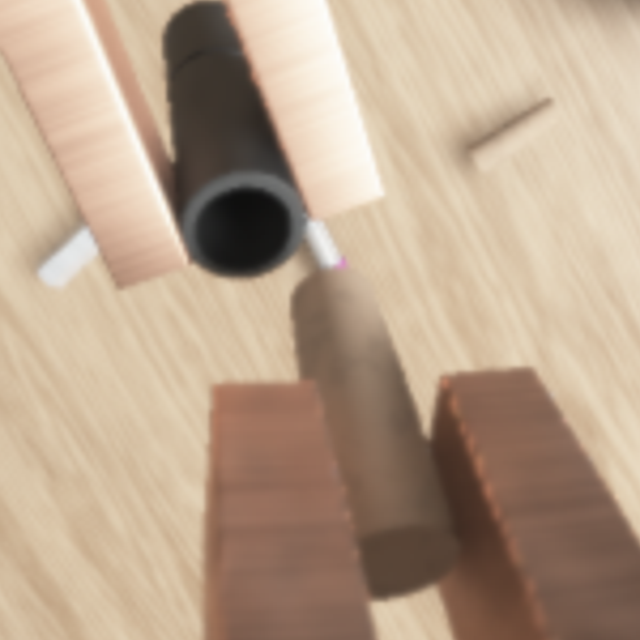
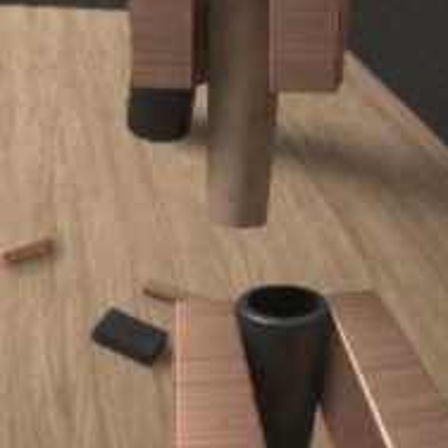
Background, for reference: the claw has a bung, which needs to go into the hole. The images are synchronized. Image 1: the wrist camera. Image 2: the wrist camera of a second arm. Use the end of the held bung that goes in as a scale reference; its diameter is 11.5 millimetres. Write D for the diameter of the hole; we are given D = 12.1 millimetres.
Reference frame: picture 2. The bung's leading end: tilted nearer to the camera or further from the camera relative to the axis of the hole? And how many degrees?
6.8° nearer
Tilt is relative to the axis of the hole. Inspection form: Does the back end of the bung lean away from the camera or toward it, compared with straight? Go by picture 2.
The back end leans 6.8° away from the camera.
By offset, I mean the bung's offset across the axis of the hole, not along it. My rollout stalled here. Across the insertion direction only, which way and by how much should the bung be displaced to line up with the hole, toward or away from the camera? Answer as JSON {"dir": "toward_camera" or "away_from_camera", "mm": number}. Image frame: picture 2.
{"dir": "toward_camera", "mm": 3.5}
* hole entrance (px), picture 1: (243, 229)
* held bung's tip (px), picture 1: (331, 298)
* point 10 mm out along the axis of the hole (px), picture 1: (252, 274)
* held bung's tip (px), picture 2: (236, 222)
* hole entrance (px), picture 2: (283, 301)
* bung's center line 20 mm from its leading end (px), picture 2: (242, 101)
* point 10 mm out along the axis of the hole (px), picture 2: (287, 245)
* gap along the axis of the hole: 12.5 mm
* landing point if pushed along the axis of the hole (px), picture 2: (233, 291)
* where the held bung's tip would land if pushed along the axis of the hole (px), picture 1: (314, 241)
